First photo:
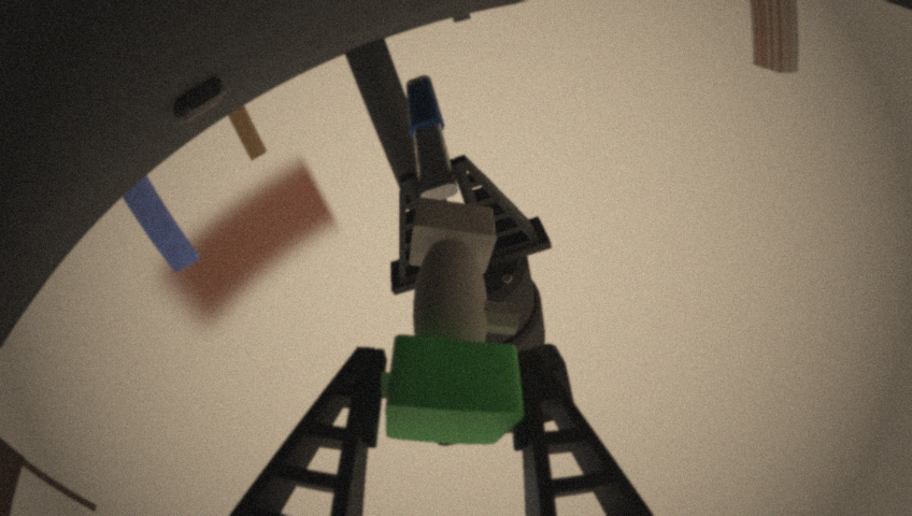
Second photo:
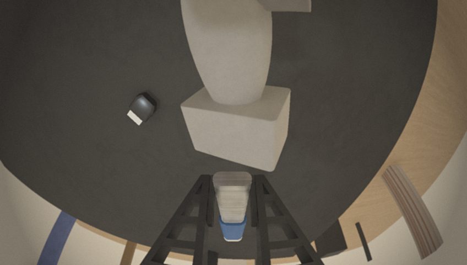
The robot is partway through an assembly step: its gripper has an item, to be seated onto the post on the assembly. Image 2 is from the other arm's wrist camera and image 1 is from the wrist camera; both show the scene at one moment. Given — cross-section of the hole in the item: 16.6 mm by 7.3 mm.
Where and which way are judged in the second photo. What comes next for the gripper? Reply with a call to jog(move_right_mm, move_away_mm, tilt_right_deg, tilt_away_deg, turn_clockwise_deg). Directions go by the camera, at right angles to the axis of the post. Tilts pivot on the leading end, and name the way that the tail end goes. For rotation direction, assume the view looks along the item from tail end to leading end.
jog(-3.0, -2.1, 7, -8, -26)
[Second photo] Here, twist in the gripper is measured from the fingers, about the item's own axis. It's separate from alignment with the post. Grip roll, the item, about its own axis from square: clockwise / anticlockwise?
Clockwise
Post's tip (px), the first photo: (439, 193)
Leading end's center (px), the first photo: (451, 221)
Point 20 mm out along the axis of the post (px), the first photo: (445, 226)
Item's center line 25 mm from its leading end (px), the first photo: (451, 269)
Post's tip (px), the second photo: (232, 178)
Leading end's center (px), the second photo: (241, 142)
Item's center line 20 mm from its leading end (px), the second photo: (234, 84)
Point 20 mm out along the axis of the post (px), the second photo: (231, 148)
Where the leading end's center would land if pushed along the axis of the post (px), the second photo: (239, 174)
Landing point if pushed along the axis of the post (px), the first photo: (444, 188)
